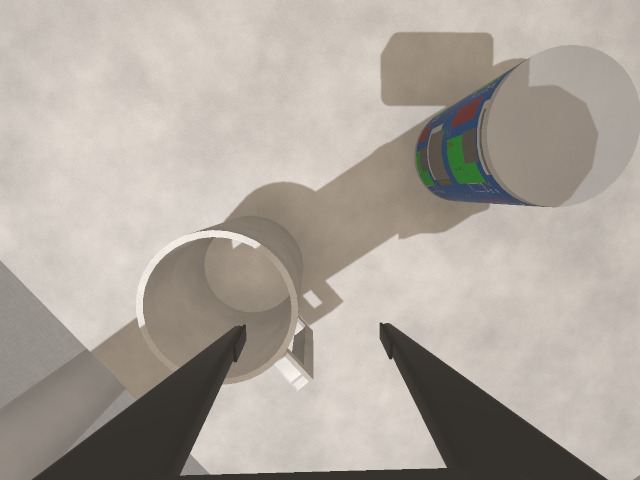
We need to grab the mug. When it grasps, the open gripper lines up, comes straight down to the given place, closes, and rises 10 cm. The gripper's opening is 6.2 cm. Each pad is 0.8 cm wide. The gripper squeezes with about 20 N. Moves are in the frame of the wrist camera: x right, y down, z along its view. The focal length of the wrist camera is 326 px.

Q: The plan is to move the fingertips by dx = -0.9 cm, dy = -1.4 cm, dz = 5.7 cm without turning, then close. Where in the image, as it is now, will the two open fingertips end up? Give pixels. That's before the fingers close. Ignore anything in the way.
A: (251, 285) and (348, 283)

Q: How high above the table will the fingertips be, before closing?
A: 6.4 cm

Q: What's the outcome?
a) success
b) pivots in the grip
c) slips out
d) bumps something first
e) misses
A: a

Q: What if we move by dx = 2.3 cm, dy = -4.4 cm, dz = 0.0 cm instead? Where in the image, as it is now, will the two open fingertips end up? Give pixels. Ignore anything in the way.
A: (295, 238) and (428, 236)

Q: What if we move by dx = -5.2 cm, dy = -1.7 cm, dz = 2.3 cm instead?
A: (159, 287) and (275, 285)
